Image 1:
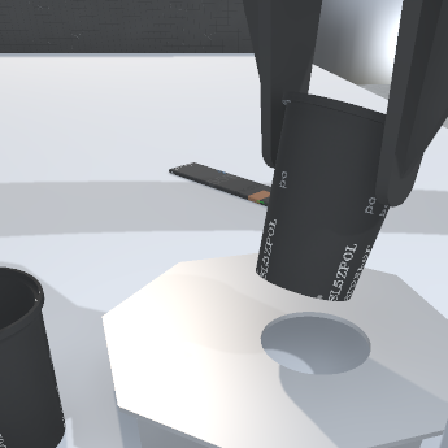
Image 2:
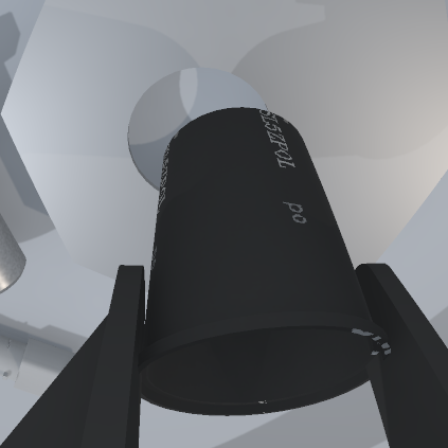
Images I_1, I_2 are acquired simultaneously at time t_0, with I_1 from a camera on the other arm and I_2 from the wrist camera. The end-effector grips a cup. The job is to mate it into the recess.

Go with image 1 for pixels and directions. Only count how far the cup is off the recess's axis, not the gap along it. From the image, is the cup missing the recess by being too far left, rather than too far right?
Yes
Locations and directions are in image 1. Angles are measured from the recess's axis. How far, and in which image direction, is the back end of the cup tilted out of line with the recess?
11° to the right
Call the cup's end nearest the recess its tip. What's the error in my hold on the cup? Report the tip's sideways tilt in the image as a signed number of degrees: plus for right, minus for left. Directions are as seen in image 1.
-11°
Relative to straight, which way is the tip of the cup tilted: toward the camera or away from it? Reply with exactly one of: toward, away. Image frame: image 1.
toward
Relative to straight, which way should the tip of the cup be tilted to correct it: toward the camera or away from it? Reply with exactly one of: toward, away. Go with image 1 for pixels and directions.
away
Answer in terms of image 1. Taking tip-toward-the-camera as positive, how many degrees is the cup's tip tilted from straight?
16 degrees
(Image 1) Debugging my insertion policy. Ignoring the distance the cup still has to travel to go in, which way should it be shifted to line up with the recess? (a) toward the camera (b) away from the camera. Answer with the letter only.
a
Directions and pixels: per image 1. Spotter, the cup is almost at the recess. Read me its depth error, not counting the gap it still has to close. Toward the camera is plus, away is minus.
-3 mm
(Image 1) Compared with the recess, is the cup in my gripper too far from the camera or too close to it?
It's too far from the camera.
